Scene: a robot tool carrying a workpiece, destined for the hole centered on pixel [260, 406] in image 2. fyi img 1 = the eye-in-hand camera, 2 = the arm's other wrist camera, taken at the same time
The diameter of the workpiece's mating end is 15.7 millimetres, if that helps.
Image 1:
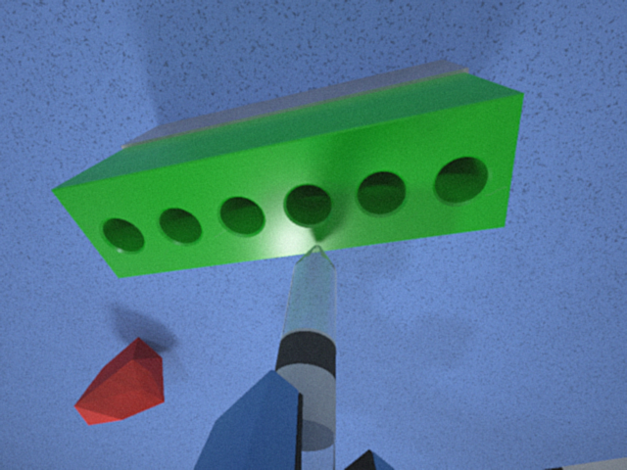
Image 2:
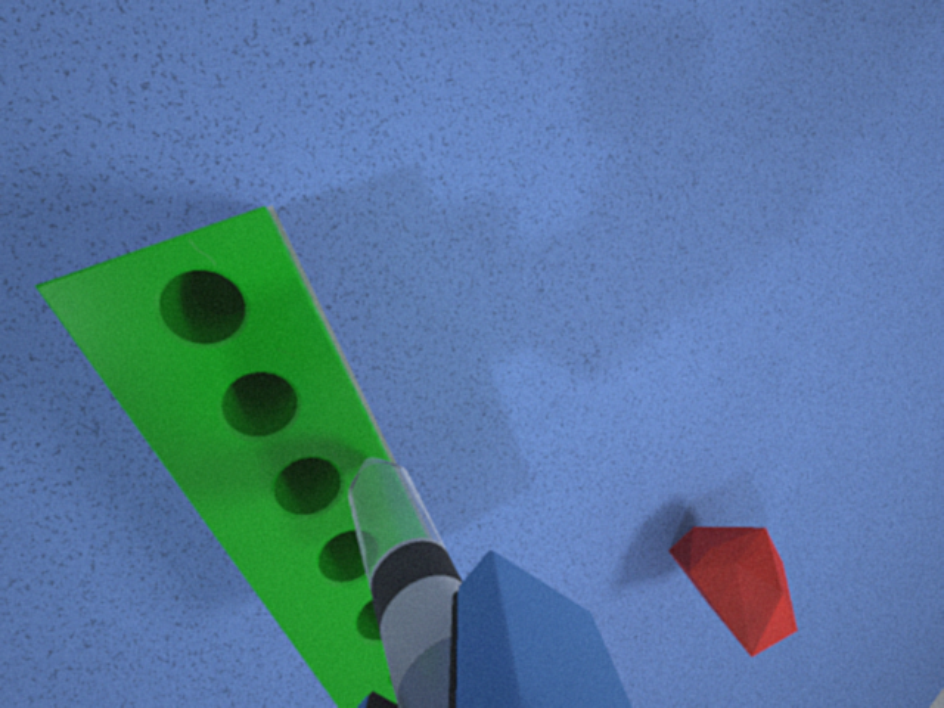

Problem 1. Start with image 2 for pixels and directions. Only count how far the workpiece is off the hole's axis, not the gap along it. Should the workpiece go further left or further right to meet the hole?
left
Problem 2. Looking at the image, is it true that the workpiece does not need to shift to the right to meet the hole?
Yes
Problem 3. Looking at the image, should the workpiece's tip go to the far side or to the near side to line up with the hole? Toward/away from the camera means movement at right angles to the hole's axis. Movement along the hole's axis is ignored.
Near side
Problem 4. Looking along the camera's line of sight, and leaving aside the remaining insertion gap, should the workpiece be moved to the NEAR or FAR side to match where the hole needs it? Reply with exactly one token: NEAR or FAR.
NEAR
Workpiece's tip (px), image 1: (316, 248)
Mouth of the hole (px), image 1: (381, 195)
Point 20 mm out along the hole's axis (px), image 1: (389, 225)
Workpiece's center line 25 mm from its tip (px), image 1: (312, 294)
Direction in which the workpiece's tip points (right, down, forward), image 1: [0.07, -0.55, 0.83]
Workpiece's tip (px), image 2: (370, 463)
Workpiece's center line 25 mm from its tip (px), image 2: (389, 515)
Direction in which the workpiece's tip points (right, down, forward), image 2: [-0.37, -0.24, 0.90]
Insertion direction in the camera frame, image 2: [-0.37, -0.24, 0.90]
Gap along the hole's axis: 3.3 mm
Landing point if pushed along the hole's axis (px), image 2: (368, 458)
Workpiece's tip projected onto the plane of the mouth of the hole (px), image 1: (317, 243)
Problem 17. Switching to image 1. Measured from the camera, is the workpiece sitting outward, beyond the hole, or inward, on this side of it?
Outward
